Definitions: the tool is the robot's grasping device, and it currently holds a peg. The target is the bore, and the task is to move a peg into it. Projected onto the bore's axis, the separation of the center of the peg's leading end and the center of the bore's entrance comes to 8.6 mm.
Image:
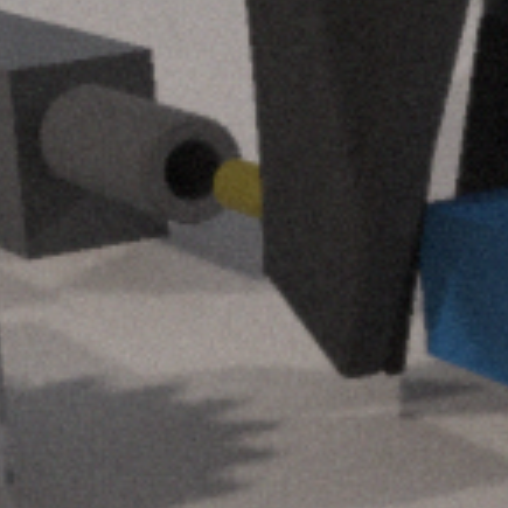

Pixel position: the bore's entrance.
(193, 170)

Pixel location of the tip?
(236, 184)

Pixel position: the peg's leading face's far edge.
(258, 191)

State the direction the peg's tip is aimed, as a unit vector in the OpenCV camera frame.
[-0.40, -0.10, 0.91]

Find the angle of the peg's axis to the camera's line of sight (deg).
25

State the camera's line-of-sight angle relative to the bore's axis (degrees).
24

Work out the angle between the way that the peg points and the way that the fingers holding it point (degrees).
65

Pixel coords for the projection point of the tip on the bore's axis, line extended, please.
(230, 183)

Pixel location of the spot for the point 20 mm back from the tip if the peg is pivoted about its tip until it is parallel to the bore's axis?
(331, 216)

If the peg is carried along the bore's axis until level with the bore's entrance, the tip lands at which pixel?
(198, 171)

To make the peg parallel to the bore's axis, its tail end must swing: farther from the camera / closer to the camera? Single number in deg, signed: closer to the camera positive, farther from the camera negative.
0

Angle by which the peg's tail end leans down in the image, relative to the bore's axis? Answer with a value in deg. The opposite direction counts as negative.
0

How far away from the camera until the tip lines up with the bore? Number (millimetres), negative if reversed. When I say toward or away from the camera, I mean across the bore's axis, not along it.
-0.5
